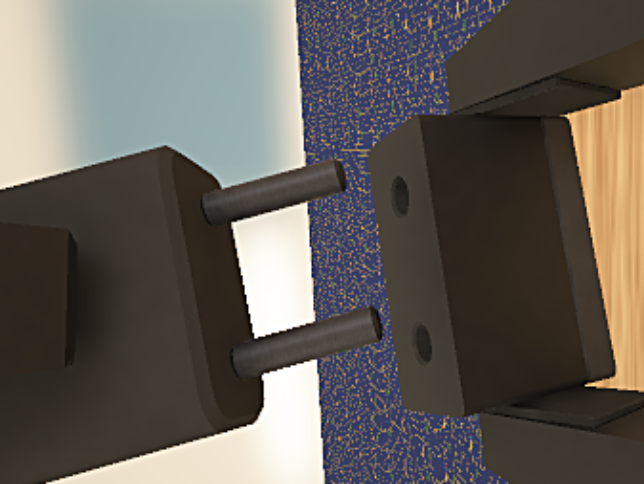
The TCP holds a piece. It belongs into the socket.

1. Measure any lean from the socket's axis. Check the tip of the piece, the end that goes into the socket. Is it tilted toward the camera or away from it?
Toward the camera

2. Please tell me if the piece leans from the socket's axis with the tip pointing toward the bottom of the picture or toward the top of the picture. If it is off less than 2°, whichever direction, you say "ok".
Up

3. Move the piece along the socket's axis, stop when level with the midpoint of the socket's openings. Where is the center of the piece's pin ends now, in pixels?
(411, 241)

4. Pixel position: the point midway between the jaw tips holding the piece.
(73, 312)

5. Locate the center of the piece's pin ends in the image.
(360, 246)

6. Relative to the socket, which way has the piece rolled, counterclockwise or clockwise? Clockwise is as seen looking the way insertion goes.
Counterclockwise

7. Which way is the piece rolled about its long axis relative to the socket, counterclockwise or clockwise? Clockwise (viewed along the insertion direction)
Counterclockwise

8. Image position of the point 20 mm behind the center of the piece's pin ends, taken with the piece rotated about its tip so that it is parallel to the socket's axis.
(183, 263)

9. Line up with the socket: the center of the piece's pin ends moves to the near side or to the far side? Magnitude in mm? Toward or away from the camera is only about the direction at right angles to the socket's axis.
1.2 mm to the far side

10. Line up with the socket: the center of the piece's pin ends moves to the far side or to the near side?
Far side

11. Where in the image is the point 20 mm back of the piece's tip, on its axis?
(200, 290)

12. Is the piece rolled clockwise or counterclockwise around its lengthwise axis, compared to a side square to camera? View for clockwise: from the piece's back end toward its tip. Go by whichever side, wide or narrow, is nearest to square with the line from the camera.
Counterclockwise

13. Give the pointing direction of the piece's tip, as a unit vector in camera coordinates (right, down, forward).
[0.96, -0.27, 0.04]
